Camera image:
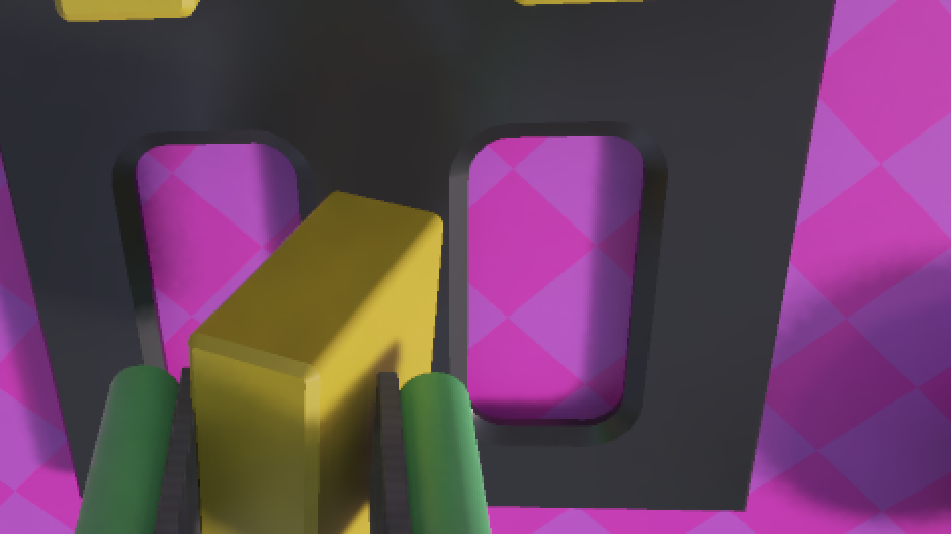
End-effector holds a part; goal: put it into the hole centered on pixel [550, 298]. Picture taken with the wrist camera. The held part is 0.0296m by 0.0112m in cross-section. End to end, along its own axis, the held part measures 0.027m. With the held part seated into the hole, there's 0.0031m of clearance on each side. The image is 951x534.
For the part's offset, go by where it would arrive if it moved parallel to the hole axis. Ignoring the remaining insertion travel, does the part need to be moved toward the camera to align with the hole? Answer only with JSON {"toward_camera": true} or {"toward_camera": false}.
{"toward_camera": false}
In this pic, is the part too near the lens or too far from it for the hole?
Too near
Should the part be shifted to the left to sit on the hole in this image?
No
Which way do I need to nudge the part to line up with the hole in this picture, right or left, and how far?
Right, 17.1 mm
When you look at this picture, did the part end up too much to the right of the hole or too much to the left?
left
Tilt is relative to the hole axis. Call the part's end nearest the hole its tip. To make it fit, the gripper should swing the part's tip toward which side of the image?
Left
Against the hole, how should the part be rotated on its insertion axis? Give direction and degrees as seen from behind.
Anticlockwise 5.0°
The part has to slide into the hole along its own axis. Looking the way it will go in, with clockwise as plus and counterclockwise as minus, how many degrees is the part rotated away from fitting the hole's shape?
+5.0°
